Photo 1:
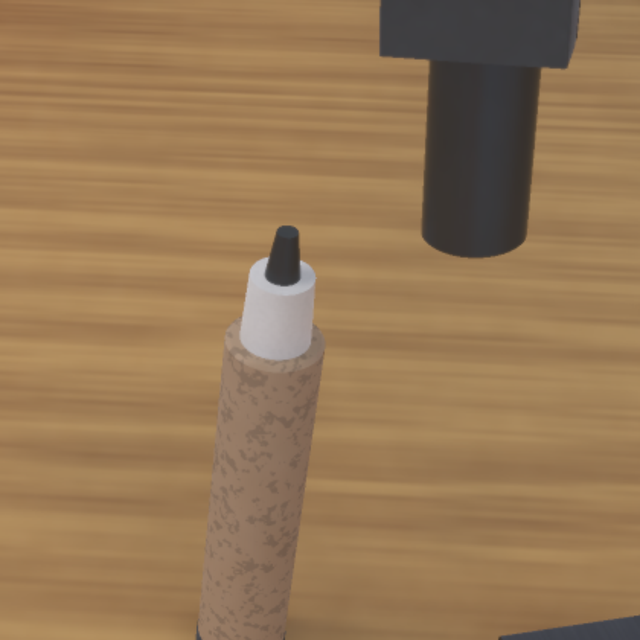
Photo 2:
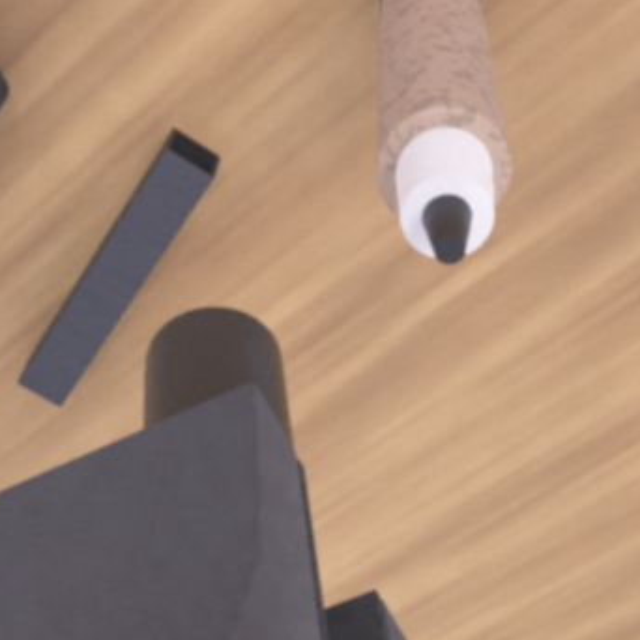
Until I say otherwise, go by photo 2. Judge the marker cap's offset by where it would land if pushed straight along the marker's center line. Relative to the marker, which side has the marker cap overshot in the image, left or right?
Left
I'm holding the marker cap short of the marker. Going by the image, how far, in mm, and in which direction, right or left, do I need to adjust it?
23.4 mm, right
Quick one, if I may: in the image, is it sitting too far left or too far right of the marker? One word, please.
left
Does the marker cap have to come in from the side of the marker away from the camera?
Yes
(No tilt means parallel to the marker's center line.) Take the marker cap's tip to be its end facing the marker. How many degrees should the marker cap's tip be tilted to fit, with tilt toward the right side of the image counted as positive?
8°
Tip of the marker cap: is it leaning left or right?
Left.
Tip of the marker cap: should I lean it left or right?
Right.
